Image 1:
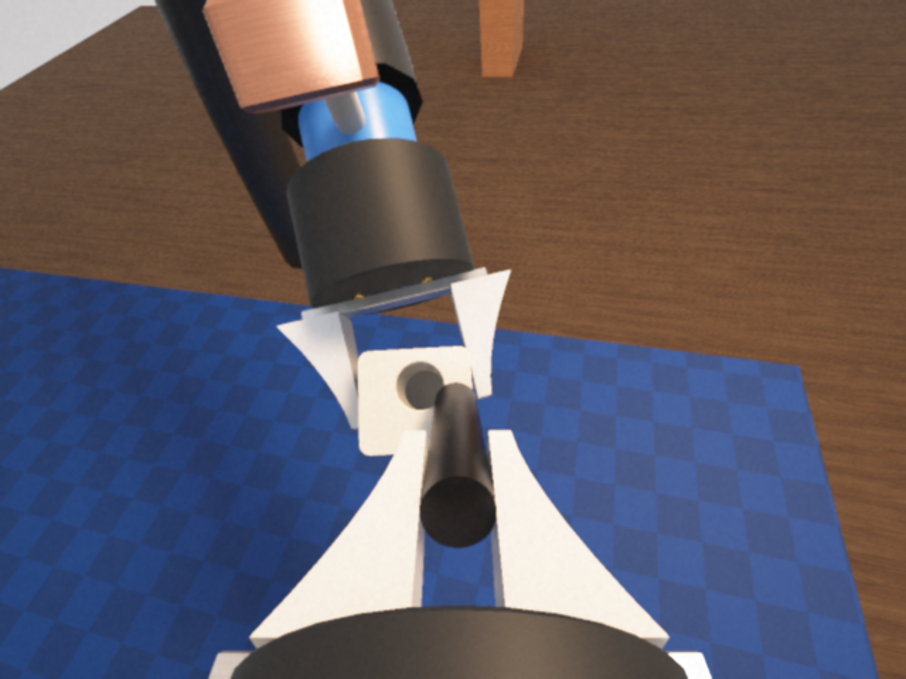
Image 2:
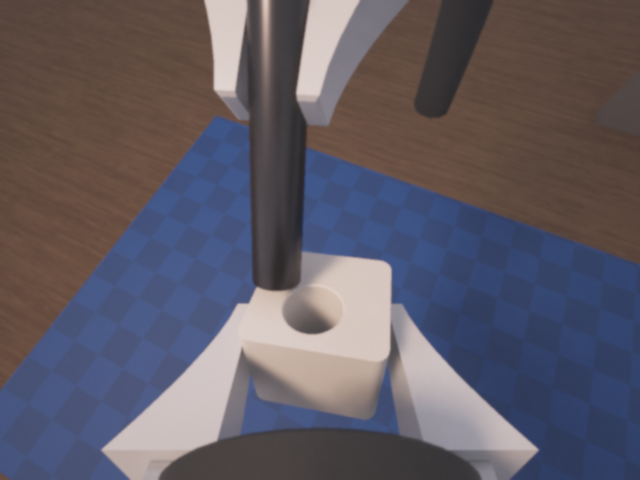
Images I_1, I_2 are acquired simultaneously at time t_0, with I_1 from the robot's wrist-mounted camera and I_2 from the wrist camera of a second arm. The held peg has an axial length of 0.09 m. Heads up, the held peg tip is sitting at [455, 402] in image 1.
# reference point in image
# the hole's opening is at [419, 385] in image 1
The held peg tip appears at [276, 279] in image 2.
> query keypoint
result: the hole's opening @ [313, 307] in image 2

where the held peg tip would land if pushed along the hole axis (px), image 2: [277, 284]
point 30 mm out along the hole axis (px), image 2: [310, 244]
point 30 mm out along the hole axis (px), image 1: [413, 380]

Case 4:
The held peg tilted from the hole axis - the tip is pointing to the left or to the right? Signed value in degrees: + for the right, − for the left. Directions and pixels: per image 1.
0

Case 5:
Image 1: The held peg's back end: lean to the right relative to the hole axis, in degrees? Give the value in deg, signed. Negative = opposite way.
0
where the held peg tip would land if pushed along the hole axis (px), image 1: [455, 402]
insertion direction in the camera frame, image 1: [0.01, 0.18, 0.98]
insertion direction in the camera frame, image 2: [0.01, 0.77, 0.63]

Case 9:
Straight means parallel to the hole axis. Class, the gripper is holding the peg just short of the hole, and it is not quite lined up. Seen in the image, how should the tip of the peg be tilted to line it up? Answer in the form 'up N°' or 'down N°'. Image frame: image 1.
down 19°

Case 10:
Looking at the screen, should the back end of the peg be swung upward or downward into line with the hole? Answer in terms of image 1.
upward
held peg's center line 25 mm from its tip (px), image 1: [456, 421]

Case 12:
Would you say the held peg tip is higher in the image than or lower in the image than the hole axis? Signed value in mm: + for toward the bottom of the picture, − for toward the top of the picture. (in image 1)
8

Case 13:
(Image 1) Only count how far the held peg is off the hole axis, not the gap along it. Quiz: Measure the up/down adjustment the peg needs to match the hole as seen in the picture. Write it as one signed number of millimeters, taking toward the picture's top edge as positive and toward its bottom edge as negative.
+8 mm

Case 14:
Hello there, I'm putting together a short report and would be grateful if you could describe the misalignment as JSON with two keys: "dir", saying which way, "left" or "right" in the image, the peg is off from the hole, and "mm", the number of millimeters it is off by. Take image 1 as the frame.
{"dir": "right", "mm": 16}

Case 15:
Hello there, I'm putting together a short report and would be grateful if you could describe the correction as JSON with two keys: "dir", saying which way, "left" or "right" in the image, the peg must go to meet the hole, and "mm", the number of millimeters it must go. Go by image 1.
{"dir": "left", "mm": 16}
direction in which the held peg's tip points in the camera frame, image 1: [0.00, -0.15, 0.99]
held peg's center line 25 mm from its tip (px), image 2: [277, 217]

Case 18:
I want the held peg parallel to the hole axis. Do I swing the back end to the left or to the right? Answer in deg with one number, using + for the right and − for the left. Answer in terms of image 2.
-6
